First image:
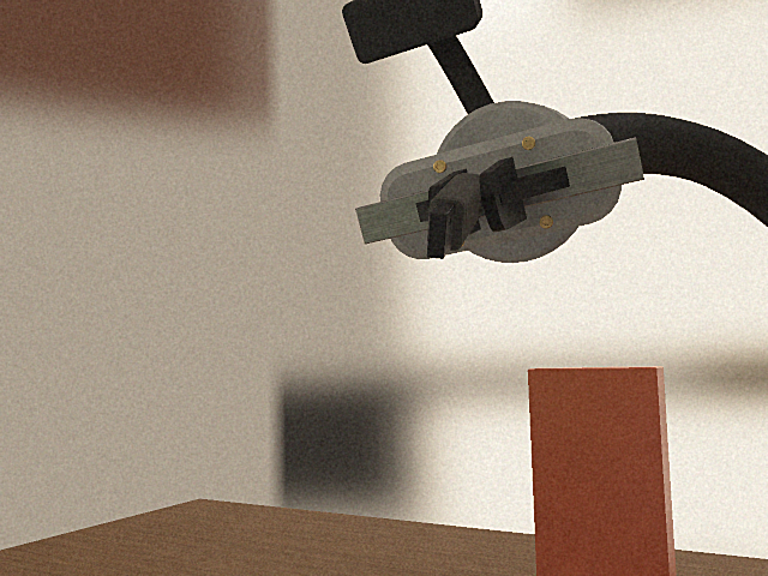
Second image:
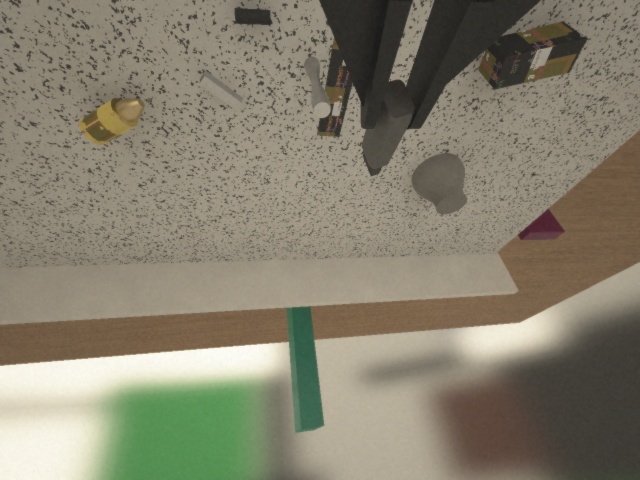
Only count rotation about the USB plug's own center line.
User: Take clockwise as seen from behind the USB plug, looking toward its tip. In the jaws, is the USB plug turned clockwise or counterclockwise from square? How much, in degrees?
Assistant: 20 degrees counterclockwise
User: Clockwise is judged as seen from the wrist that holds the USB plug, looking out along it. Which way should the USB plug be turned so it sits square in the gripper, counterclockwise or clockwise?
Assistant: Clockwise
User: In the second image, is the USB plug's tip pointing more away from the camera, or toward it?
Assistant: Away
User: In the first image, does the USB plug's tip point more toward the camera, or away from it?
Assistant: Toward
